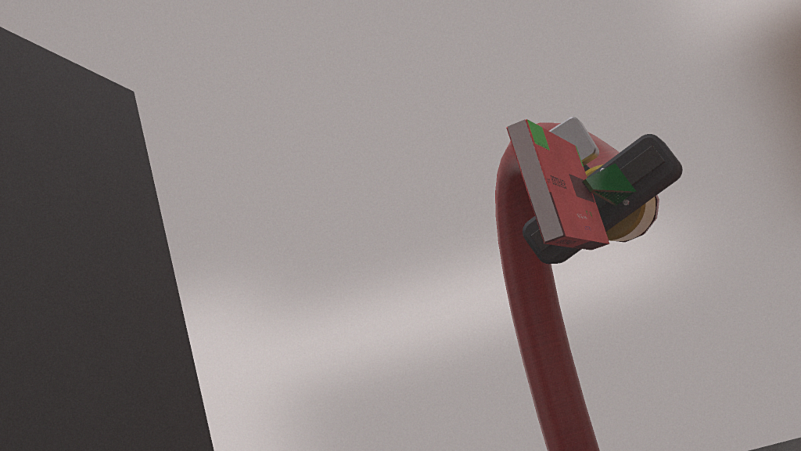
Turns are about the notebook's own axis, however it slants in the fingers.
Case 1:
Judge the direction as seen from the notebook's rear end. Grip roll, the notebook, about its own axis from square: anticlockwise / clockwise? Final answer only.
Anticlockwise
